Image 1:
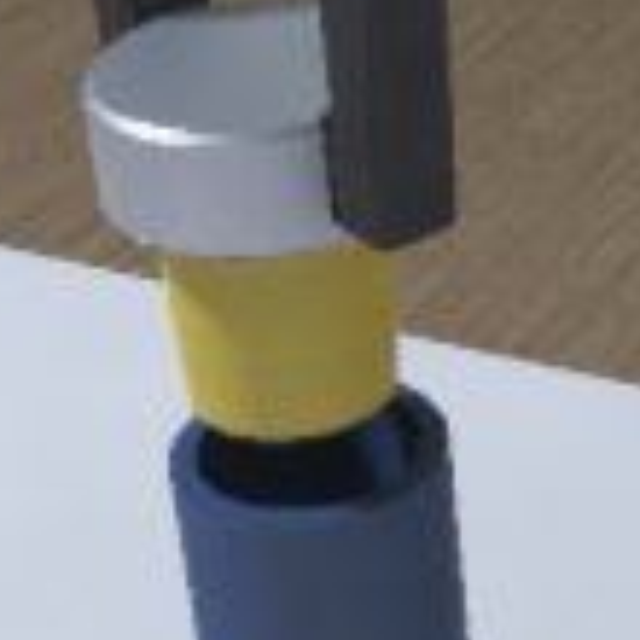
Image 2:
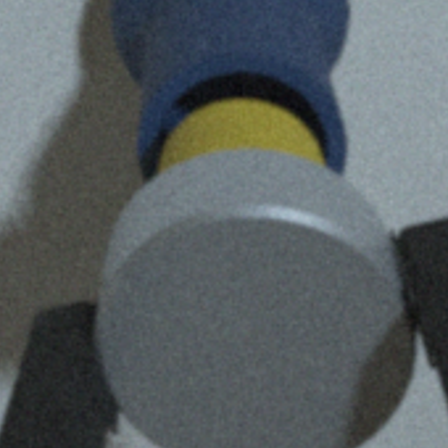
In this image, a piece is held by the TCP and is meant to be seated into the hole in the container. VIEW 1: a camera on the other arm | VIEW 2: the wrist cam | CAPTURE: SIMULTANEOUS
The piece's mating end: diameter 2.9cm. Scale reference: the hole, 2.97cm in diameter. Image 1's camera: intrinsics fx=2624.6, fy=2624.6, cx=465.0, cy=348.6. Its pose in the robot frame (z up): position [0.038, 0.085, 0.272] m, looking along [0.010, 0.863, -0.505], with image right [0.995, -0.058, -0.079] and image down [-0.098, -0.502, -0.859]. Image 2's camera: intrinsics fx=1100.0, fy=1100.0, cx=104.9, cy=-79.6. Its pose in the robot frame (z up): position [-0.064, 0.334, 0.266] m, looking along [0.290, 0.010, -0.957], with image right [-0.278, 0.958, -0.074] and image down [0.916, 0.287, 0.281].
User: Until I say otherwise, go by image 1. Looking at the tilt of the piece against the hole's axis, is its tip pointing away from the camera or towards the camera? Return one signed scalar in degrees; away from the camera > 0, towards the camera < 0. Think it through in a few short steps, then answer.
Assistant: If it were straight, the piece would be seen about 59° from end-on
It's seen about 59° from end-on
Its rear end leans 59 - 59 = 0°
Answer: 0

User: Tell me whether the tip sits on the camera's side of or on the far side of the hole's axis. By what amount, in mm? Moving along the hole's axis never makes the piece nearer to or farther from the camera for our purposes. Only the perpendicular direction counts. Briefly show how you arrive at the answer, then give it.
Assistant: Image 1: tip at [293, 381], hole at [308, 445]
Image 2: tip at [241, 174], hole at [241, 150]
Let g be the gap along the axis, d the offset away from image 1's camera, and s the offset to the right in image 1
s ≈ -0.8 mm
In image 1 it looks 8.2 mm out along the axis: 0.85 g + 0.53 d = 8.2
In image 2 it looks -0.4 mm across the axis (right is positive): 0.94 d - 0.33 s = -0.4
Solving: g = 10.1 mm, d = -0.7 mm
Answer: camera's side, 0.7 mm

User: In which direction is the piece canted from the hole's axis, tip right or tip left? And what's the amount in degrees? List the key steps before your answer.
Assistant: Tip at [293, 381]
30 mm back along its center line: [267, 169]
If it were straight, that would be at [265, 168]
The difference has a component of 1.7 px right
At about 8.33 px/mm, that's 1.7 / 8.33 = 0.2 mm
Its rear end leans asin(0.2 / 30) = 0° that way
Answer: 0°
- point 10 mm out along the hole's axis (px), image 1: [300, 378]
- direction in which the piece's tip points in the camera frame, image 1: [0.07, 0.86, 0.51]
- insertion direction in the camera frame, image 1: [0.08, 0.86, 0.51]
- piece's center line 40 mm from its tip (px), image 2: [253, 330]
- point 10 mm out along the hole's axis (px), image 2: [244, 179]
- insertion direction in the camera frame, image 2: [0.07, -0.28, 0.96]
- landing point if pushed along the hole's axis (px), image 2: [238, 144]
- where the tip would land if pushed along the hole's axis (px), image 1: [302, 449]
